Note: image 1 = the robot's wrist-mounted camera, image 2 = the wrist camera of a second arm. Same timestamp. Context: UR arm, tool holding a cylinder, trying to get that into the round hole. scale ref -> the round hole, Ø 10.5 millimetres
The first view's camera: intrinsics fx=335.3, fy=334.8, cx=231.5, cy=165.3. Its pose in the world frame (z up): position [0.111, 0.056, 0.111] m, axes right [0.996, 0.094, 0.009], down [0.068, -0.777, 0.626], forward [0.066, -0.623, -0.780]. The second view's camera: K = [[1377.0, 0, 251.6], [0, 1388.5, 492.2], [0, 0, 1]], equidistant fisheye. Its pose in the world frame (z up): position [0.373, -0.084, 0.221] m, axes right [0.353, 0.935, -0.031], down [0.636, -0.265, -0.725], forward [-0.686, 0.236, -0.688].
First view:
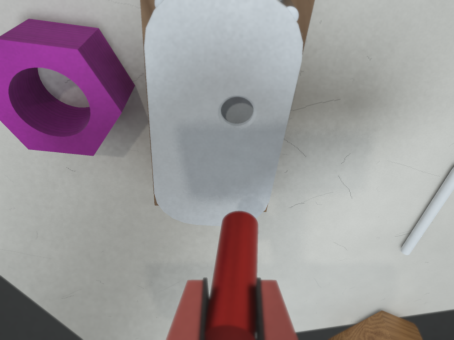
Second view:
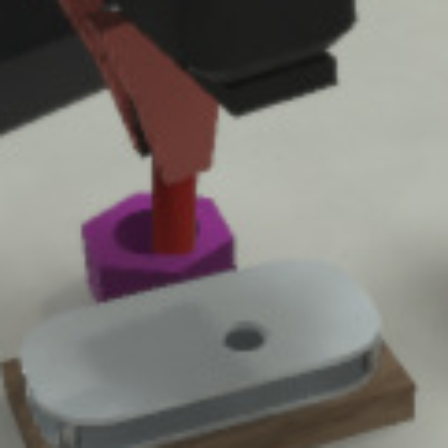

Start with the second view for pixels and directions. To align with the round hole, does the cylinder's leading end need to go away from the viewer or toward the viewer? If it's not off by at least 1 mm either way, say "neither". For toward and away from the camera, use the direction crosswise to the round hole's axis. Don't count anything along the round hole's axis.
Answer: away
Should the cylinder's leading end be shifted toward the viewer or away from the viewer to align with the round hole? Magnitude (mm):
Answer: 6.7 mm away
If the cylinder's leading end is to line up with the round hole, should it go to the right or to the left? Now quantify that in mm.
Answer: 15.4 mm right
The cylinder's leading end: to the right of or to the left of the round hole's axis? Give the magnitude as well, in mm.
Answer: 15.4 mm left
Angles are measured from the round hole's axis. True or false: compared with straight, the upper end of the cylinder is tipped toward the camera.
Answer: False
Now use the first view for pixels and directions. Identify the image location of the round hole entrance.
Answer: (237, 113)
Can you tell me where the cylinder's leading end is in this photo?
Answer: (239, 225)
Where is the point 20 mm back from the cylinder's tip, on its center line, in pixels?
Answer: (234, 285)
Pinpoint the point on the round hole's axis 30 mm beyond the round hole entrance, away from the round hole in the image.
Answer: (239, 174)
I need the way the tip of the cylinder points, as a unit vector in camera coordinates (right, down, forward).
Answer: [0.08, -0.52, 0.85]
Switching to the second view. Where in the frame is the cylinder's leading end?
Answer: (173, 246)
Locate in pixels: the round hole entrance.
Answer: (244, 336)
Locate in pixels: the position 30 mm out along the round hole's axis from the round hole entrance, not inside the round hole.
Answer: (239, 231)
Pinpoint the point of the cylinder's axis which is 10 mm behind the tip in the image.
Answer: (174, 206)
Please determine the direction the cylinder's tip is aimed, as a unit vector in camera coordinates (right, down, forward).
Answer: [-0.04, 0.81, 0.58]
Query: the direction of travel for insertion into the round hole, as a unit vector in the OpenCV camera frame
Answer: [0.03, 0.72, 0.69]
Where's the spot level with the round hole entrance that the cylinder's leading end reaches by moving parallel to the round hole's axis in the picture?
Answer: (182, 356)
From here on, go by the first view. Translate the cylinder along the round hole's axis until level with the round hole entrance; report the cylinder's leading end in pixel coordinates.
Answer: (237, 155)
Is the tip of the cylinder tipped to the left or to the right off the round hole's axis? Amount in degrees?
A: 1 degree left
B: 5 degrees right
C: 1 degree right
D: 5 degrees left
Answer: B
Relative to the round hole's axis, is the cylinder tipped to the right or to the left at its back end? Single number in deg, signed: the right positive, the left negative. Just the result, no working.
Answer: -5
